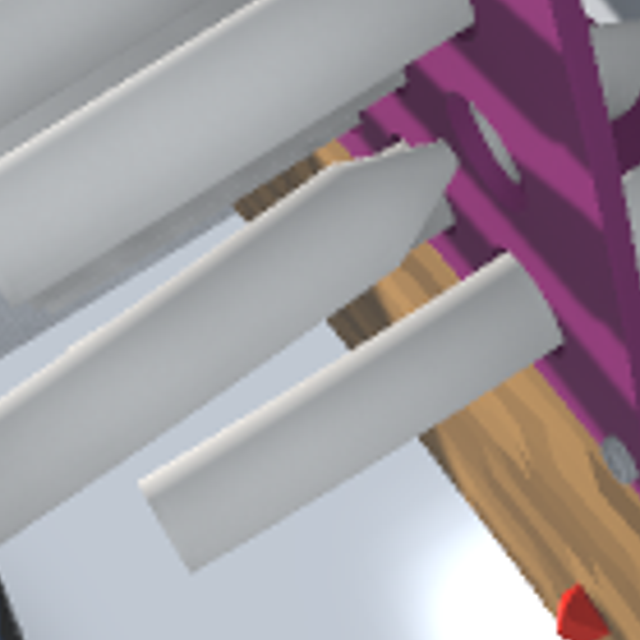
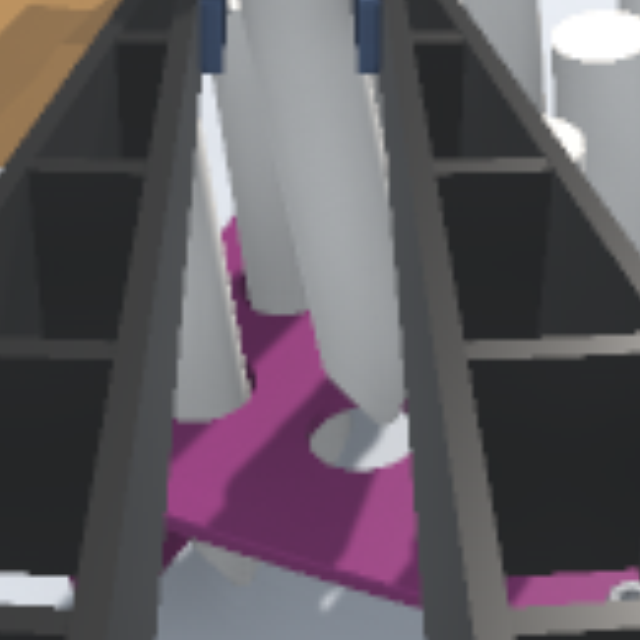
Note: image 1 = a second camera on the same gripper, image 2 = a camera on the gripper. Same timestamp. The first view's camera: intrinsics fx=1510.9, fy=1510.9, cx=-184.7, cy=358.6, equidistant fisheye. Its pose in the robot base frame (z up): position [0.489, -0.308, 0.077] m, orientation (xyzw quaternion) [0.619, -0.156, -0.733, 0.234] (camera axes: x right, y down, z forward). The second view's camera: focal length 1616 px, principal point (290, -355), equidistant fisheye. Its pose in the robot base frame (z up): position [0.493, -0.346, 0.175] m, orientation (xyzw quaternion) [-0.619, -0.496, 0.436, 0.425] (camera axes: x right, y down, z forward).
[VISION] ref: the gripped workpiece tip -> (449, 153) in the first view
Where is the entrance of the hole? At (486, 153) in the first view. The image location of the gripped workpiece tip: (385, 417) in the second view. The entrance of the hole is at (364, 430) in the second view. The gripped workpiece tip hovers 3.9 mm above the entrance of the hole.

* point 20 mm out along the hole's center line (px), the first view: (317, 260)
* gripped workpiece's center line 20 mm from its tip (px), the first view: (282, 274)
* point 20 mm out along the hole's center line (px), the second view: (348, 304)
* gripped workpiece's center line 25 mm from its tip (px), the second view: (351, 256)
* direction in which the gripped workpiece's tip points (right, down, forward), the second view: [0.18, 0.95, 0.26]
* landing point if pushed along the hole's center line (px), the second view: (388, 440)
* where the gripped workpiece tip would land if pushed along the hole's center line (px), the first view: (482, 132)

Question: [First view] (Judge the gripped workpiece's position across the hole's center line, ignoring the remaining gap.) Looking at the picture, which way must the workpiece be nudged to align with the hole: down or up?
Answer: Down

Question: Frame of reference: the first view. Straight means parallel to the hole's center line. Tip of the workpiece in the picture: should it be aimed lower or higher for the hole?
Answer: lower

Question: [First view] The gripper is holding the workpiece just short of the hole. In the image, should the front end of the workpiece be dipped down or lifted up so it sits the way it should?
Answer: down

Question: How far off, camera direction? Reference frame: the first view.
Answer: 3 mm too close to the camera.

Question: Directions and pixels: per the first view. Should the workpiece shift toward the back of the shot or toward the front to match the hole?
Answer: Toward the back

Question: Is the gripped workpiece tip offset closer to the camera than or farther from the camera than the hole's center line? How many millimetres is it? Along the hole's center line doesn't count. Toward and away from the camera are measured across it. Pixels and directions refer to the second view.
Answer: 2 mm closer

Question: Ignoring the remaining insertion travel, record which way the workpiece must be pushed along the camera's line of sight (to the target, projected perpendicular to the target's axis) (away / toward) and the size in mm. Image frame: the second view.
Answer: Away, 2 mm
